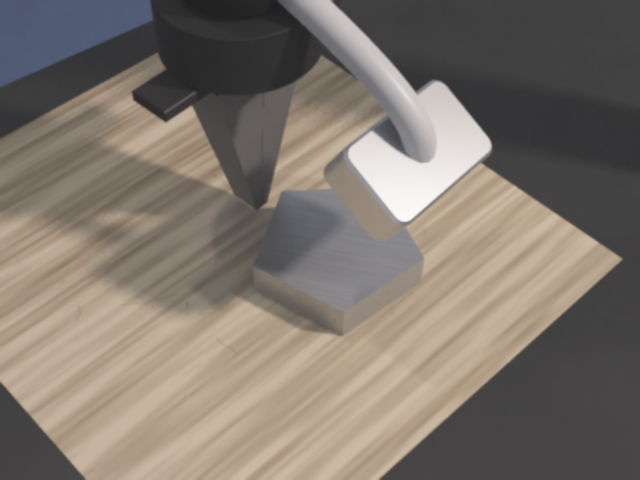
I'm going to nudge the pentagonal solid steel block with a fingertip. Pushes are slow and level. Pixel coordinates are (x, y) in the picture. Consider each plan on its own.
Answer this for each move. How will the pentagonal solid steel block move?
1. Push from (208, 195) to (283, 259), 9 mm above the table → It slides, and turns counterclockwise by about 20° (seen from above).
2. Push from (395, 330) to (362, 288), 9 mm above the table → It slides along with almost no turn.
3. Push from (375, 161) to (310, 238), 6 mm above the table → It slides, and turns counterclockwise by about 20° (seen from above).
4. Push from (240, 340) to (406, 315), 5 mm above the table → It slides, and turns counterclockwise by about 30° (seen from above).
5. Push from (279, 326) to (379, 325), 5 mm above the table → It slides, and turns counterclockwise by about 25° (seen from above).
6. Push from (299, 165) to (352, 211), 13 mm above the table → It slides, and turns clockwise by about 20° (seen from above).
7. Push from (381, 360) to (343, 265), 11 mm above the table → It slides along with almost no turn.
